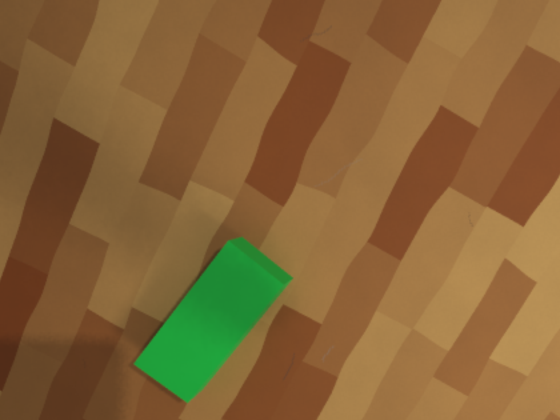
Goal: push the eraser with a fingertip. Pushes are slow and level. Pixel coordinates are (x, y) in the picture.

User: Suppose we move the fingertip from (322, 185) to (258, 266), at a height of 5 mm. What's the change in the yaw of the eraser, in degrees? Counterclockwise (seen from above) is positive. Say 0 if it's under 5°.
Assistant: 0
